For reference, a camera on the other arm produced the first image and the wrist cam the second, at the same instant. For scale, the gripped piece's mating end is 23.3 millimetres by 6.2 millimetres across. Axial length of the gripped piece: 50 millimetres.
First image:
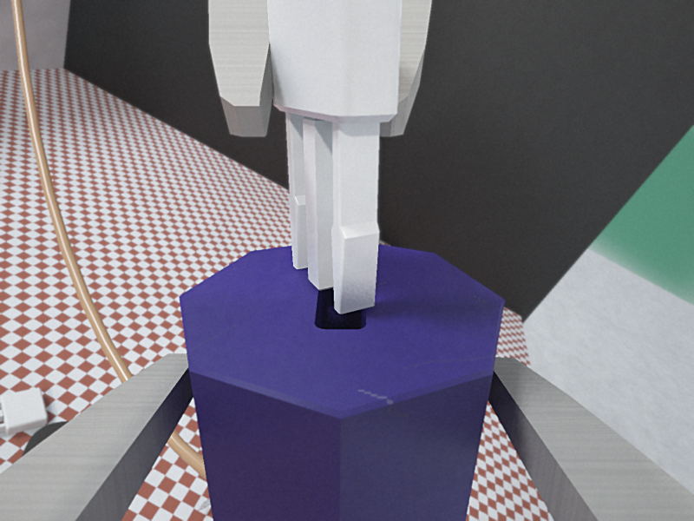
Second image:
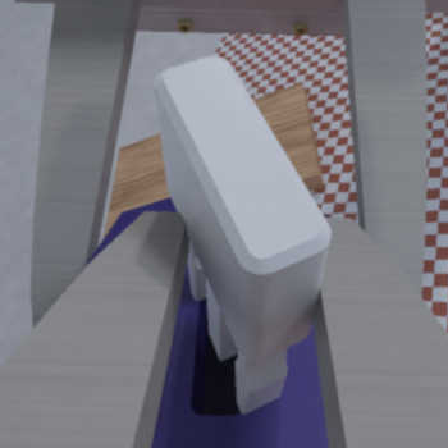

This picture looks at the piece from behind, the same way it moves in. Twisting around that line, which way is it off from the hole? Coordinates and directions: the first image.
Counterclockwise.
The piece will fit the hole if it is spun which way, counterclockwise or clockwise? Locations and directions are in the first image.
clockwise
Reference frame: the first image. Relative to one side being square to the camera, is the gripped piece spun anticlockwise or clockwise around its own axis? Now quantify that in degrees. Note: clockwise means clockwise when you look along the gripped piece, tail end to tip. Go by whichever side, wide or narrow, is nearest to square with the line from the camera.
24 deg anticlockwise
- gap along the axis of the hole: 0.4 mm
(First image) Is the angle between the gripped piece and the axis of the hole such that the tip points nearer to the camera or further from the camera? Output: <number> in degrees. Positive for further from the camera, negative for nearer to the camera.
-1
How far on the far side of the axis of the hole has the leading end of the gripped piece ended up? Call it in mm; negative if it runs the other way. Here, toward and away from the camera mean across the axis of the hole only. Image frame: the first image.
+1.6
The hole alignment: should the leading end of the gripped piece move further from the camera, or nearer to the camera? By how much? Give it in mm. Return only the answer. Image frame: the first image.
1.6 mm nearer
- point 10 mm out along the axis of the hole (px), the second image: [219, 301]
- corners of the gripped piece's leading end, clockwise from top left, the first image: [292, 265], [322, 259], [375, 305], [339, 314]
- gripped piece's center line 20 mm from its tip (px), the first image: [328, 168]
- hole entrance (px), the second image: [221, 330]
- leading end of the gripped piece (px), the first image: [329, 283]
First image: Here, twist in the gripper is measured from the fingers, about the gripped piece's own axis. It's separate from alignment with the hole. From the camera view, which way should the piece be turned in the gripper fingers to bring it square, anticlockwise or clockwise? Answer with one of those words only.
clockwise
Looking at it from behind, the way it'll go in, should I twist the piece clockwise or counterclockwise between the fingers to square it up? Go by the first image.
clockwise
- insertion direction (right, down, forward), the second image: [-0.01, 0.71, 0.70]
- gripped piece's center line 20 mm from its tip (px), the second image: [233, 280]
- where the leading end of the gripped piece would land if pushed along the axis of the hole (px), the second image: [233, 341]
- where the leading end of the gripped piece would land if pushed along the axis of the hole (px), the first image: [329, 285]
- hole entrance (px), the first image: [341, 289]
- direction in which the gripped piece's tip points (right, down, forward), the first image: [0.00, 0.92, 0.39]
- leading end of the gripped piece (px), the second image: [233, 340]
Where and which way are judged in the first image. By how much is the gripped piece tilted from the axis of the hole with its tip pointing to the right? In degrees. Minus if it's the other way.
+1
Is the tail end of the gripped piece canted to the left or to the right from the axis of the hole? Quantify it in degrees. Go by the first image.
1 deg left
